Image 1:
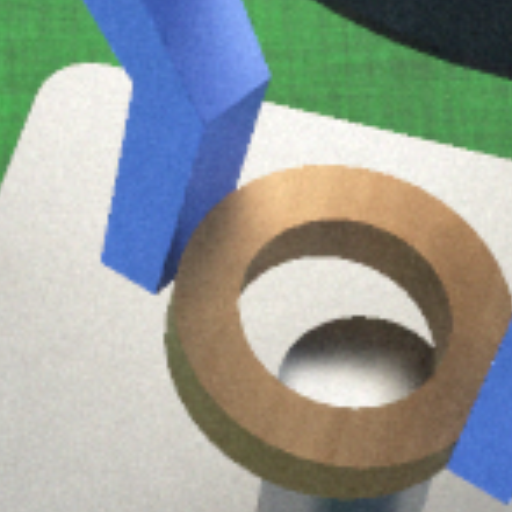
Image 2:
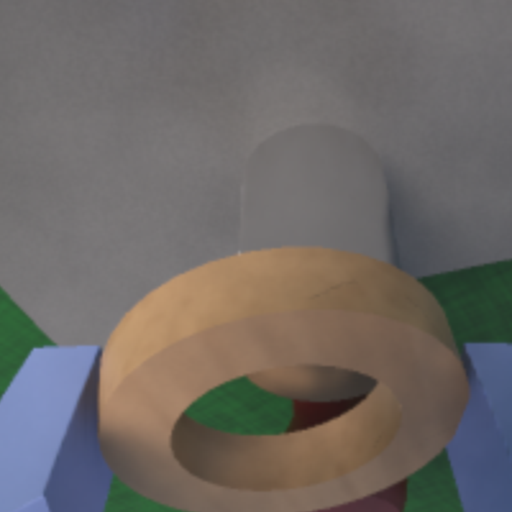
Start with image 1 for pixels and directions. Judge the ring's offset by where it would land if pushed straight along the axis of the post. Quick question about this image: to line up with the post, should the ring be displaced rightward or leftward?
It should be displaced rightward.
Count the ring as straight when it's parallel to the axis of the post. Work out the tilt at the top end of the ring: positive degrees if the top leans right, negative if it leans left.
+6°
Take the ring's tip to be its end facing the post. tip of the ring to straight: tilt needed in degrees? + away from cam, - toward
-3°
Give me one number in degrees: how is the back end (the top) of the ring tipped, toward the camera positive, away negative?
+3°
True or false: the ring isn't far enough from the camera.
False
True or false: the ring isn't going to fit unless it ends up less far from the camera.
True
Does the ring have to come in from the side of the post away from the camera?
Yes
